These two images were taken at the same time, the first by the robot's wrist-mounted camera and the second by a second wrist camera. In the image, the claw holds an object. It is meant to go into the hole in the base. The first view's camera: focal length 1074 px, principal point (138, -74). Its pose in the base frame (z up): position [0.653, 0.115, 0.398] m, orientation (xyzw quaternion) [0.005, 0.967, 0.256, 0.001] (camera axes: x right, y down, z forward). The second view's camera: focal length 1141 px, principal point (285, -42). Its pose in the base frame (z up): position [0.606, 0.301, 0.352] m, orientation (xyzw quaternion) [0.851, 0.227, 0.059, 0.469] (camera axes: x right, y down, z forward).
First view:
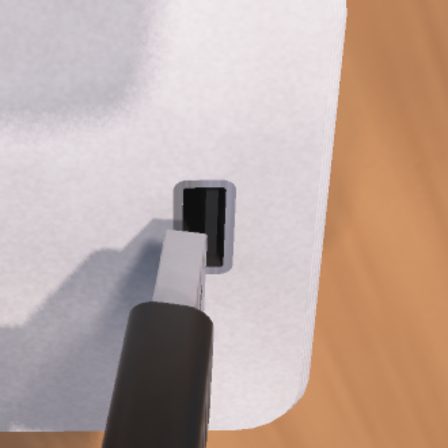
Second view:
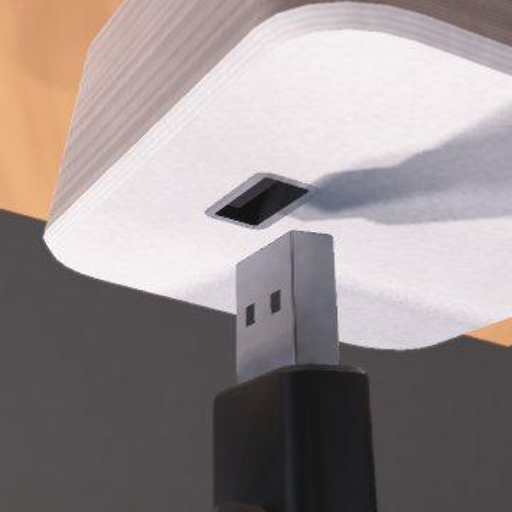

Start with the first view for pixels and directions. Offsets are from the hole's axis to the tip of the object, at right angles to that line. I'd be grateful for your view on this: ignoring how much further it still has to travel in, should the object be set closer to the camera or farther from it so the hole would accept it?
closer

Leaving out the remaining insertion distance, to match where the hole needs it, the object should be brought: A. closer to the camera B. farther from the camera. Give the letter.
A

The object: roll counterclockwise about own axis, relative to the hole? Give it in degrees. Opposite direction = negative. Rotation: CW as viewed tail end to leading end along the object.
-0.5

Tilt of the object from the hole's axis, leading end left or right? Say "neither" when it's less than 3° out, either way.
right

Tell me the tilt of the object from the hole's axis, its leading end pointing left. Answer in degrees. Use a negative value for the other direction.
-9.1

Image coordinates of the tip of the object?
(185, 269)

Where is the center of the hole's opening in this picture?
(203, 228)

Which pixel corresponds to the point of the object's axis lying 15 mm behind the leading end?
(166, 388)

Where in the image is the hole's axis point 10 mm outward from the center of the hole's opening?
(208, 299)

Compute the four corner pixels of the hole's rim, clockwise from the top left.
(183, 187), (226, 187), (223, 266), (181, 267)

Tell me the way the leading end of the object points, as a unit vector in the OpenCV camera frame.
[0.16, -0.50, 0.85]

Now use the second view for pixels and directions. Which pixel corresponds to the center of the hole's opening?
(260, 202)

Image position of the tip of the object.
(282, 248)

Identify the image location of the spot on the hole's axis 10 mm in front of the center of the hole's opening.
(247, 304)

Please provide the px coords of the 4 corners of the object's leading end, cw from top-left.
(234, 262), (290, 228), (334, 233), (275, 267)

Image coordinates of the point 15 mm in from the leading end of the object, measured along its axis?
(288, 418)

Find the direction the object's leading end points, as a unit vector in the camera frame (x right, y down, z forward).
[-0.03, -0.86, 0.50]

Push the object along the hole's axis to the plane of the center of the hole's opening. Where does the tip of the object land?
(288, 203)

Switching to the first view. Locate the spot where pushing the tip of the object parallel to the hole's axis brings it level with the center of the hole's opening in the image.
(183, 238)
